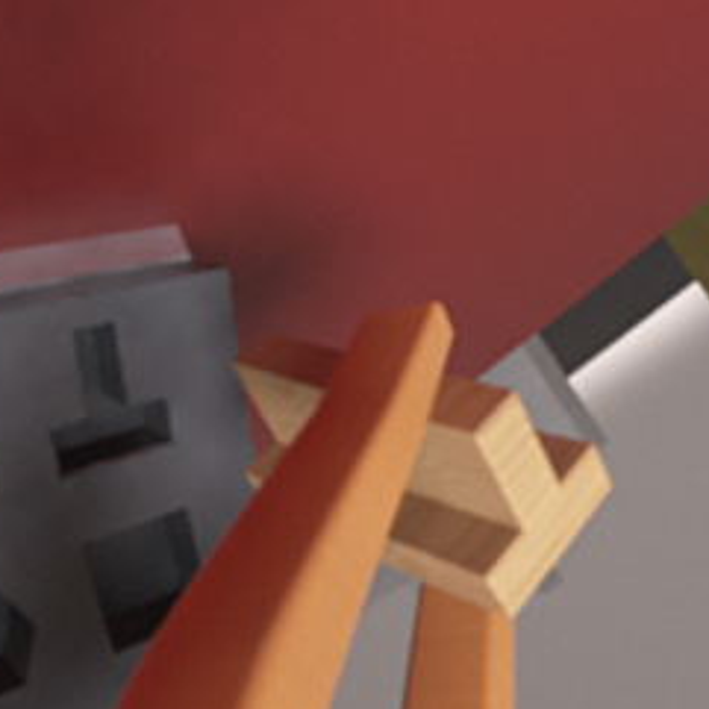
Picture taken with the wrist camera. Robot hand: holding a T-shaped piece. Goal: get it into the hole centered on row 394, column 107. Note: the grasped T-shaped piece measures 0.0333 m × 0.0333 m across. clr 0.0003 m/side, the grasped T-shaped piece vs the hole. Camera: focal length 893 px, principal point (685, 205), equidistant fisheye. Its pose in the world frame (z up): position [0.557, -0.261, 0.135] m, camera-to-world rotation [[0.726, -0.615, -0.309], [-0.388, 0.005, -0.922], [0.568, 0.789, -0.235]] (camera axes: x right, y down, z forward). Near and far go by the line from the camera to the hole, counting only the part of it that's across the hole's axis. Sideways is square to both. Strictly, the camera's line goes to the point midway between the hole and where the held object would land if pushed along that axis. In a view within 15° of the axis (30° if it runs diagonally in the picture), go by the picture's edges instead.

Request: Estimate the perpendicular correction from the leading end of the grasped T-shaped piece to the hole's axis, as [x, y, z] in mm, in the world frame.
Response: [-4.4, 24.4, -0.1]

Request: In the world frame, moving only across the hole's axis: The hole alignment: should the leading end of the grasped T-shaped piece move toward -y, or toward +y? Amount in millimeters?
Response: 24 mm +y

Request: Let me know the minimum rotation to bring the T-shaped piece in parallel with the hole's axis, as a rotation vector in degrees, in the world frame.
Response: [0, 0, -1]

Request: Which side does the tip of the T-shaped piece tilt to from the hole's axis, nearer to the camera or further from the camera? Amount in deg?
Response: 1° further

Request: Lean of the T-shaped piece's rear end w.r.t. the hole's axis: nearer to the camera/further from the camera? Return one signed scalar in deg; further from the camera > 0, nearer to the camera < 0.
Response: -1

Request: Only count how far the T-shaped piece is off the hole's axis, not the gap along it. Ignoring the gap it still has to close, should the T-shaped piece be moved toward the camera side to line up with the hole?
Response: Yes

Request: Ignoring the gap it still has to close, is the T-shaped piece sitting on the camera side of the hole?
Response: No

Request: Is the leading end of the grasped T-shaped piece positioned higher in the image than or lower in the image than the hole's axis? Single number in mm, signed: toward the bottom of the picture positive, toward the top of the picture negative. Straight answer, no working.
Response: -14

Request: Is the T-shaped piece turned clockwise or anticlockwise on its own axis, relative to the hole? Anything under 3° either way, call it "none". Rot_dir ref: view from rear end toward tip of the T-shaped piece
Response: anticlockwise
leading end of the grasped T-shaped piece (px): (281, 405)
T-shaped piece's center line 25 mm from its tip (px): (346, 428)
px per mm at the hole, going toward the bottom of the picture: 4.0
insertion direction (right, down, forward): [-0.86, -0.03, 0.51]
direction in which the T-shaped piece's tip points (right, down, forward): [-0.85, -0.03, 0.52]
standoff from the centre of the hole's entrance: 45 mm
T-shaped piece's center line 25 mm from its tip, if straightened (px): (347, 427)
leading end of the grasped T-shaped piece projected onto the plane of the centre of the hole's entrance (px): (189, 372)
